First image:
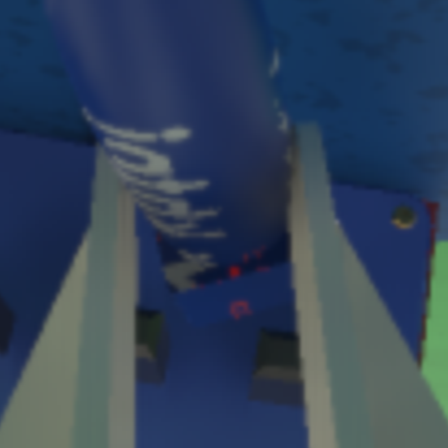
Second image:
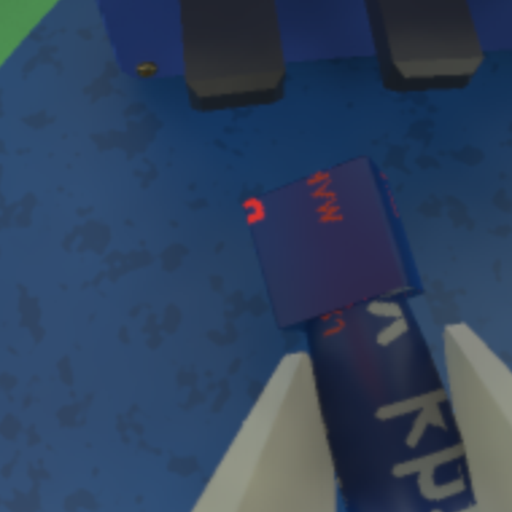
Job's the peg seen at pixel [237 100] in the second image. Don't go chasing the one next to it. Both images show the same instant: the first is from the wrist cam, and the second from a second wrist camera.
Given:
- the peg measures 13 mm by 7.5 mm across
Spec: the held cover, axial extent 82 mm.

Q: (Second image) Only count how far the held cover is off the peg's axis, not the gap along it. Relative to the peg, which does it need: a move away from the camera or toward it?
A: toward

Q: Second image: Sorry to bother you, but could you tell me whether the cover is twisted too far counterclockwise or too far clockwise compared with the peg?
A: Counterclockwise

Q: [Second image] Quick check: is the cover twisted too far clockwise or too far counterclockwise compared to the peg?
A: counterclockwise

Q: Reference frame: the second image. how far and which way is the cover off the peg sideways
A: 9.0 mm right

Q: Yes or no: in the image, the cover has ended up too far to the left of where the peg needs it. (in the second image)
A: No

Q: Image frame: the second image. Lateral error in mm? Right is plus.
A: 9.0 mm

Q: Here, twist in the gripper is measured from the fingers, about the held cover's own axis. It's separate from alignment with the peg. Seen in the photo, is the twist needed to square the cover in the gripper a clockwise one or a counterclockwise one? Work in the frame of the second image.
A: It's a clockwise twist.

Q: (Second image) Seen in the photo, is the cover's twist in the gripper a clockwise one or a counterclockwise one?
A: It's a counterclockwise twist.

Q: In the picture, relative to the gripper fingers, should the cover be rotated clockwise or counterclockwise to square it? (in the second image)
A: It should be rotated clockwise.

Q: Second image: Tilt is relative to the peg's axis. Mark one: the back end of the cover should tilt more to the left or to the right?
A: left
